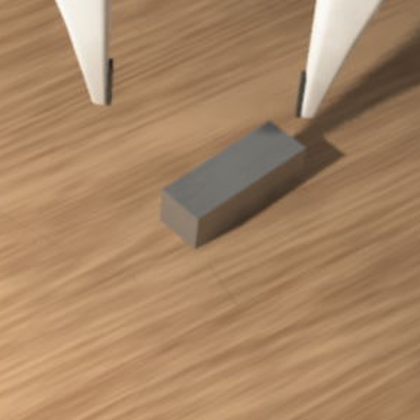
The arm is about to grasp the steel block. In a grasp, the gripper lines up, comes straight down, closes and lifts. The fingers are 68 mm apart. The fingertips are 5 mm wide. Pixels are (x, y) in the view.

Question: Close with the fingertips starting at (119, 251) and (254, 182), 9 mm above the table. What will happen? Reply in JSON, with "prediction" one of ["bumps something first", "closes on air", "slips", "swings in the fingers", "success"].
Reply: {"prediction": "bumps something first"}
